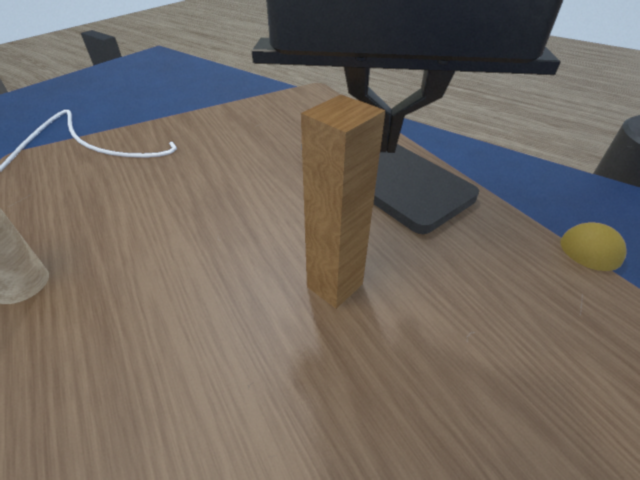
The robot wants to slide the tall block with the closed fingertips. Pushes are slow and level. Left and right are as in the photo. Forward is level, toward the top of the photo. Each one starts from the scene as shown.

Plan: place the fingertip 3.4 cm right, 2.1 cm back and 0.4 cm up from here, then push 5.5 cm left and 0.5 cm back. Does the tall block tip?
Yes.

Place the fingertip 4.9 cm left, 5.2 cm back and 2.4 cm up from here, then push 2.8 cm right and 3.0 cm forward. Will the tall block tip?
Yes

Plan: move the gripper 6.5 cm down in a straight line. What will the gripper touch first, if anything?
The tall block
